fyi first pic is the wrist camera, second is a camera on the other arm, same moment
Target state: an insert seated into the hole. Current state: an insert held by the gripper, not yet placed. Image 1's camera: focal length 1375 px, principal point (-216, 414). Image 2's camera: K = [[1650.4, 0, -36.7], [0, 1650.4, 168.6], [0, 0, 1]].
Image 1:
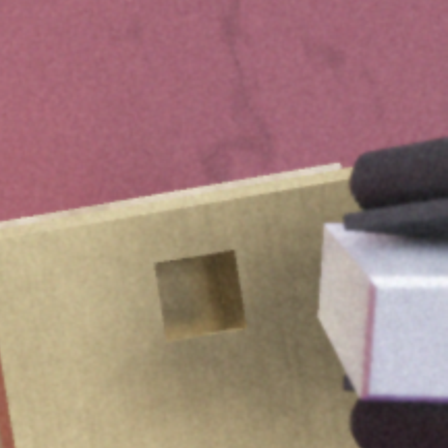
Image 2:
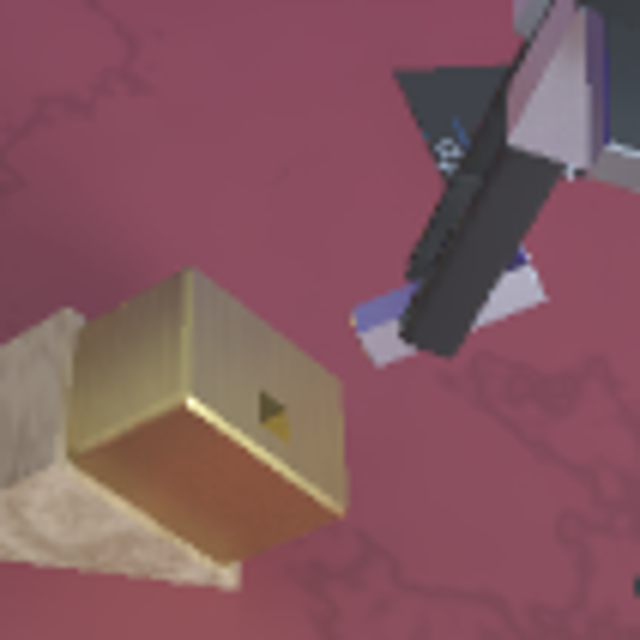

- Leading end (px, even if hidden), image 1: (371, 270)
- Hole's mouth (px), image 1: (200, 296)
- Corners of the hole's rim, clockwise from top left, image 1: (153, 263), (234, 249), (247, 328), (166, 342)
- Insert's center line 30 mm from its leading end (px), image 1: (424, 330)
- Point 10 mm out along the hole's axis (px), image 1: (224, 292)
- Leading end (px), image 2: (362, 338)
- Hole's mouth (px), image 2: (273, 416)
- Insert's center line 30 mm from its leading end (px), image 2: (511, 277)
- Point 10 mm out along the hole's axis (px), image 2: (312, 397)
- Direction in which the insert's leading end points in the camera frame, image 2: [-0.85, 0.41, 0.33]
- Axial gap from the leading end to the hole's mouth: 28.9 mm
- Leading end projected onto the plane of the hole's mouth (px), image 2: (247, 396)
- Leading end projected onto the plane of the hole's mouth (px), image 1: (274, 284)
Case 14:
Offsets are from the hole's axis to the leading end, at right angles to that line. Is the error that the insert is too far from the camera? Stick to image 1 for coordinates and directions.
Yes
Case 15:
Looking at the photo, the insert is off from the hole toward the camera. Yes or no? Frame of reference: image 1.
No
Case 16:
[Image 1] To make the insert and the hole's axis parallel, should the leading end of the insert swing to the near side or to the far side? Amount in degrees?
Near side, 15°
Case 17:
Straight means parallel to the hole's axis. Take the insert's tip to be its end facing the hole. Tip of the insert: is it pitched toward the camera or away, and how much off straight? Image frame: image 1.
Away, 15°
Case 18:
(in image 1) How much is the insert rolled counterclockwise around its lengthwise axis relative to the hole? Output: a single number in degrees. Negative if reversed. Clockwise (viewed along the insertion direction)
-10
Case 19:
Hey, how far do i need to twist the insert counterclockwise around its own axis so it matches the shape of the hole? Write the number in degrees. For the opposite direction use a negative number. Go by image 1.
10
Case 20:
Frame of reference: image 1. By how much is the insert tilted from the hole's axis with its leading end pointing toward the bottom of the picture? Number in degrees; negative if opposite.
-9
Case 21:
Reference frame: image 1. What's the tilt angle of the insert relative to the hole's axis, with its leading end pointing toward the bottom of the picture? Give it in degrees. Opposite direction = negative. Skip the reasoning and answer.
-9
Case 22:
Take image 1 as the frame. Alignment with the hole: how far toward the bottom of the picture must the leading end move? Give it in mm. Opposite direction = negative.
0.2
